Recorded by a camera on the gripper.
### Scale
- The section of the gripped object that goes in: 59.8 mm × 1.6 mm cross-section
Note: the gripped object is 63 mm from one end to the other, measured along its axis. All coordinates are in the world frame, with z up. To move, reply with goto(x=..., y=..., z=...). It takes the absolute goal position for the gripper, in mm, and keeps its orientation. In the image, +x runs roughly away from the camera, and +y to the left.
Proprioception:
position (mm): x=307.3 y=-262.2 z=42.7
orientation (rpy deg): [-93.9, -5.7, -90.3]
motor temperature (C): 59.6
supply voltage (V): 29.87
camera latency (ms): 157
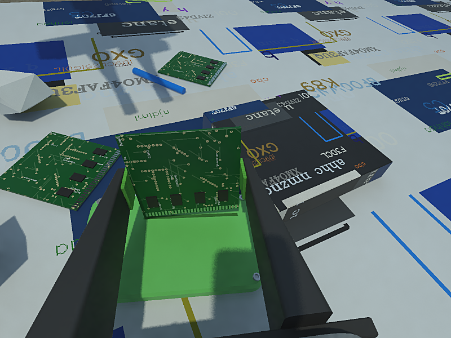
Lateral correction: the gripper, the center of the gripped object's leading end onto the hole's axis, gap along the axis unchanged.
goto(x=307.3, y=-262.2, z=42.7)
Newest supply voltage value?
29.87 V
